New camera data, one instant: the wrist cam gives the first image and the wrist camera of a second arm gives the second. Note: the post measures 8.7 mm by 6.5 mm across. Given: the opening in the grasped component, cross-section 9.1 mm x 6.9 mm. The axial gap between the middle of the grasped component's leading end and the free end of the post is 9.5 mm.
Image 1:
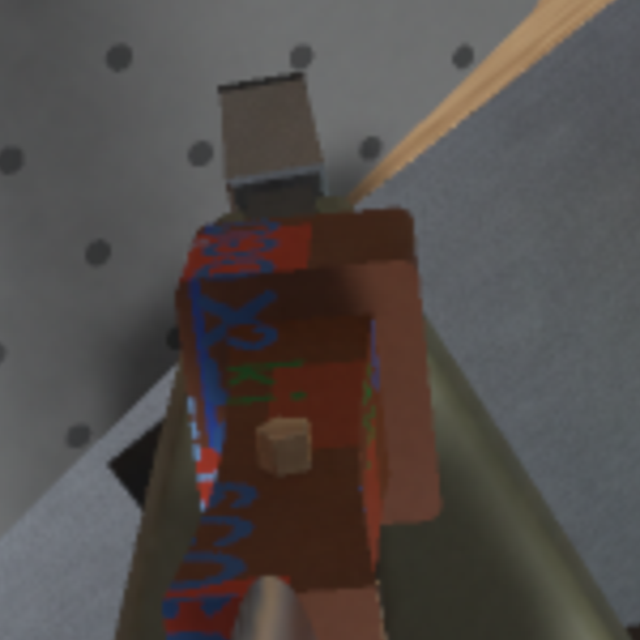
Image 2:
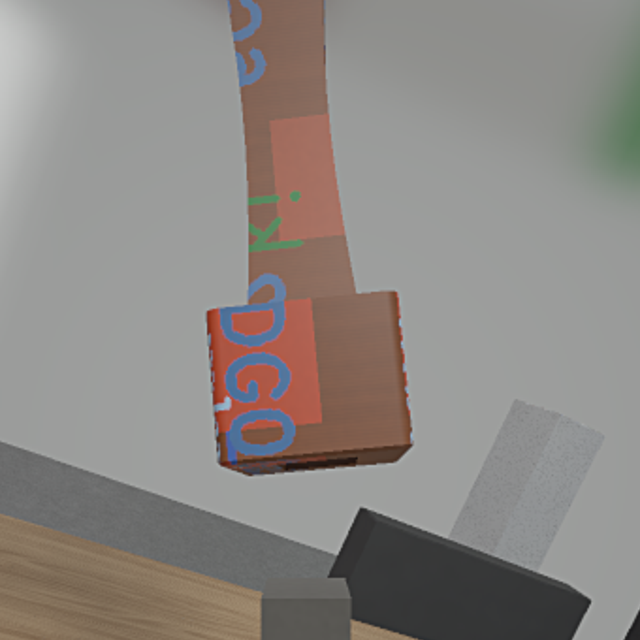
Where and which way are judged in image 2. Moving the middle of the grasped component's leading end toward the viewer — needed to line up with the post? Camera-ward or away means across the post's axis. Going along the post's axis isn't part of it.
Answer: Yes

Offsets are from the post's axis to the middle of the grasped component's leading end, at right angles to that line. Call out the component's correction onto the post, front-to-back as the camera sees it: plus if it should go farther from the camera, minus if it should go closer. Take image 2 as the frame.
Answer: -8.9 mm

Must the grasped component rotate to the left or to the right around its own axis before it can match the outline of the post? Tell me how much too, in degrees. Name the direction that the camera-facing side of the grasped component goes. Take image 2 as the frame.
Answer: Right, 3 degrees

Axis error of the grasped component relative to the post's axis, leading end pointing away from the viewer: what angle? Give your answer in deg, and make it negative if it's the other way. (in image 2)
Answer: -5

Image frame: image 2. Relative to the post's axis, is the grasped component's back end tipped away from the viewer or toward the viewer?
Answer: Away

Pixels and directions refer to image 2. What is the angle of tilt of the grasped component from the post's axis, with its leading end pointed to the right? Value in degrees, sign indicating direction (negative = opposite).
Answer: 5

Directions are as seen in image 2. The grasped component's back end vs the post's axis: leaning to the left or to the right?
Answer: Left

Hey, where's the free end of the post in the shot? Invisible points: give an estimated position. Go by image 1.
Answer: (308, 388)

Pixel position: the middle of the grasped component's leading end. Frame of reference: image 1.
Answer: (314, 333)

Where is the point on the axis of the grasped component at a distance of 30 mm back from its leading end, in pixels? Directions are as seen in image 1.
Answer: (298, 526)

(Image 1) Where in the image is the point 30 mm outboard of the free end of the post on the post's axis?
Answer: (341, 604)

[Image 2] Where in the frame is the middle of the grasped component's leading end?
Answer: (319, 464)

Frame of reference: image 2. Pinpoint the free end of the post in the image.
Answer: (306, 587)

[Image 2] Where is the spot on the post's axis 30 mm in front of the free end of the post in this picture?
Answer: (306, 203)

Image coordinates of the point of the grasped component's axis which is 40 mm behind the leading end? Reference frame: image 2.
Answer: (280, 44)

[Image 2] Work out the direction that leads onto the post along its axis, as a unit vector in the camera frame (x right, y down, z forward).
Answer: [0.00, 1.00, 0.01]

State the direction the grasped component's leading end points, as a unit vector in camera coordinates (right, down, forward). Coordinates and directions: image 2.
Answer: [0.09, 0.99, -0.08]

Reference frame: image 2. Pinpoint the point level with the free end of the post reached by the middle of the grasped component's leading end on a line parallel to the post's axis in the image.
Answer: (318, 569)

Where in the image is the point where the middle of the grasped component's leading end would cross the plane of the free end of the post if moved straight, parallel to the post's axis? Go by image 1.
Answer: (306, 282)
